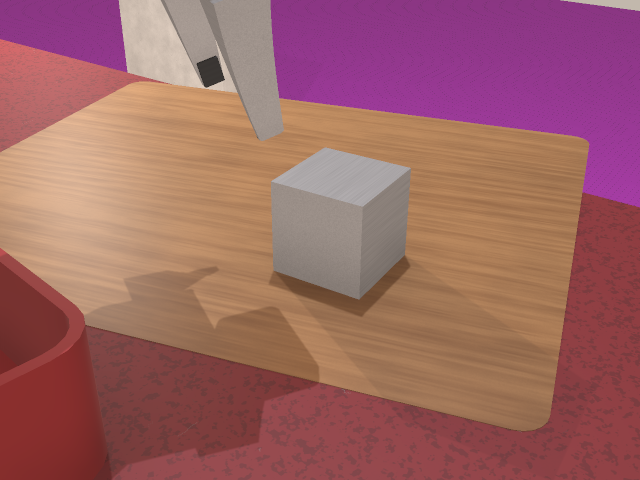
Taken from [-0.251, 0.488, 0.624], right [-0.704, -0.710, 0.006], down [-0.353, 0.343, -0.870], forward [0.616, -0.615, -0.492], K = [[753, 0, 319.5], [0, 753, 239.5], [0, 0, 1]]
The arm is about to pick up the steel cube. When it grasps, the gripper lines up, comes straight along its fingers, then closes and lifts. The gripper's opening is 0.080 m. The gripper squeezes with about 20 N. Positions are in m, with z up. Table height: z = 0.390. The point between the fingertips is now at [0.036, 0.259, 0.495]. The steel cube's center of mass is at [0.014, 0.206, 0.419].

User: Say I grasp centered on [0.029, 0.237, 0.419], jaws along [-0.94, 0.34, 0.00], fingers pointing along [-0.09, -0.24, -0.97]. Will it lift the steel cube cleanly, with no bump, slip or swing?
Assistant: No
